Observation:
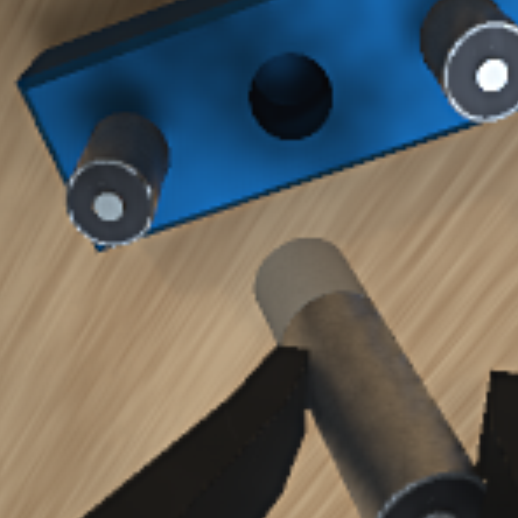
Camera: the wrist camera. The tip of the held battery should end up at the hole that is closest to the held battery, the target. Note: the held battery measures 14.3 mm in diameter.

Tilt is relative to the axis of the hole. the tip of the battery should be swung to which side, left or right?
right
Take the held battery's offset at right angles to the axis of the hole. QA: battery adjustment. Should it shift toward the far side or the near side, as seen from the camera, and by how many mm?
Near side, 14.3 mm
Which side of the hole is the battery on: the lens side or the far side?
the far side
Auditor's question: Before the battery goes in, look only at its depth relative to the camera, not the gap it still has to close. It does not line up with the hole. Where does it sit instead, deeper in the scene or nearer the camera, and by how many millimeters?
Deeper in the scene, 14.3 mm
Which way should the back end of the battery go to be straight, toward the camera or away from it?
Toward the camera, by 11°.
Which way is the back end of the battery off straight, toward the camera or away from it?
Away from the camera, by 11°.
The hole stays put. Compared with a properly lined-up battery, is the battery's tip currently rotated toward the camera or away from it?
The tip is rotated 11° toward the camera.
